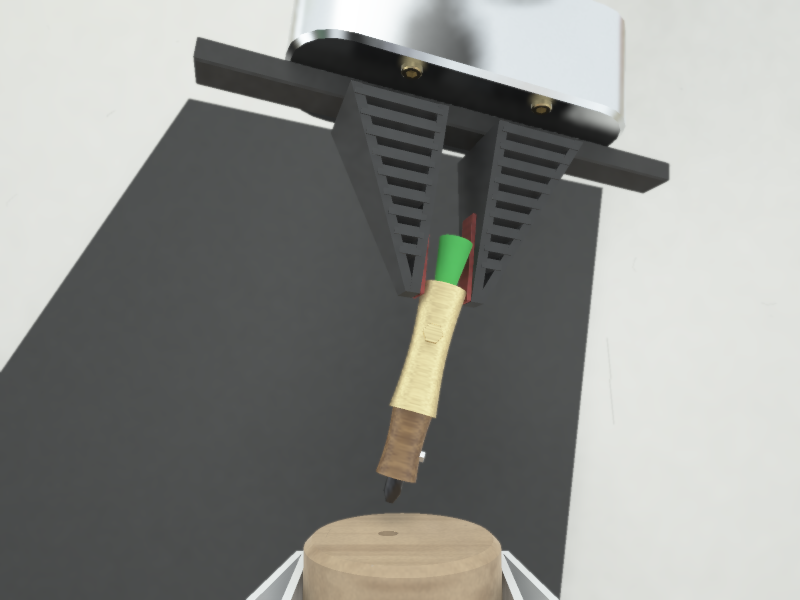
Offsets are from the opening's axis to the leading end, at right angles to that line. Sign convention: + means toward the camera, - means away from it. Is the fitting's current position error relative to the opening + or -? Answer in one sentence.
The error is -.
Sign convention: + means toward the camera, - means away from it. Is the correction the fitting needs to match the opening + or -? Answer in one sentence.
The correction is +.
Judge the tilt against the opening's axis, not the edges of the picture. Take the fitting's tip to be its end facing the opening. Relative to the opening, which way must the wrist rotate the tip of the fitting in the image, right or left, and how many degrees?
Right, 15.0 degrees
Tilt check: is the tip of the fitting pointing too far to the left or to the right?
left
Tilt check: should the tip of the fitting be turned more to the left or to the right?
right
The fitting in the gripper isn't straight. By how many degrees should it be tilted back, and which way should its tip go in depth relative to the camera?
3.7°, tip away from the camera
